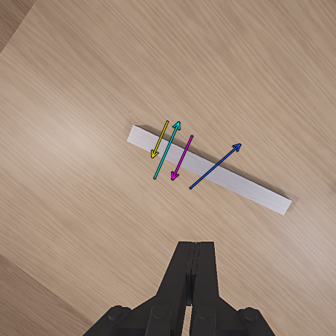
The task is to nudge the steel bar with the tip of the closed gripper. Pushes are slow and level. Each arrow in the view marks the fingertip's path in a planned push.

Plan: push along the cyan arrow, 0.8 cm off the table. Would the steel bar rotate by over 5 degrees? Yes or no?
Yes
